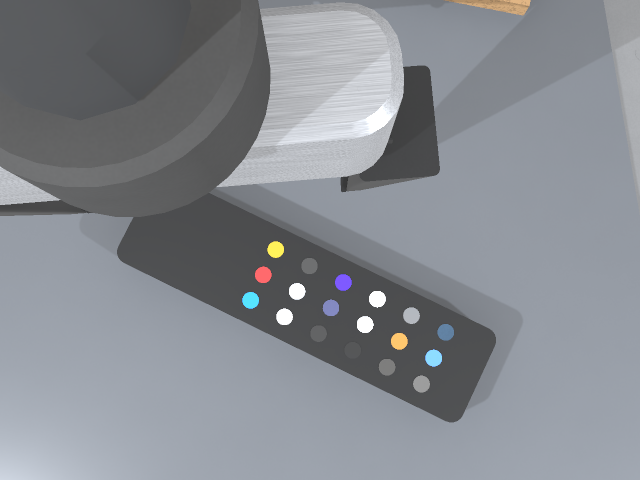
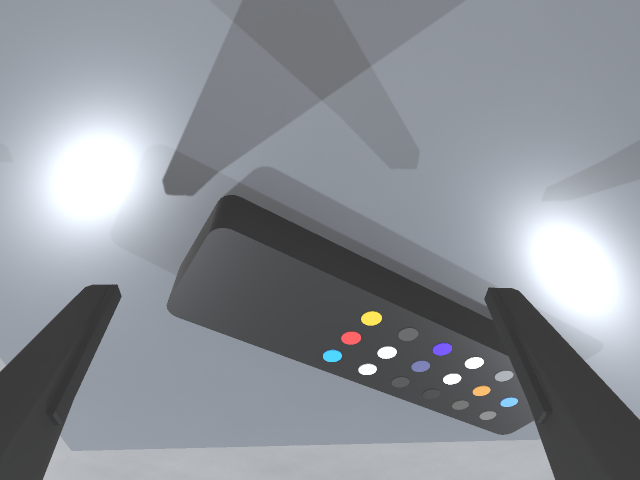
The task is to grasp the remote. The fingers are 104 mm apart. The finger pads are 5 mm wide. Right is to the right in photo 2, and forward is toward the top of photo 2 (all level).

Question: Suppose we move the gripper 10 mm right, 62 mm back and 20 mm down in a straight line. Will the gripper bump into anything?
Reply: Yes.
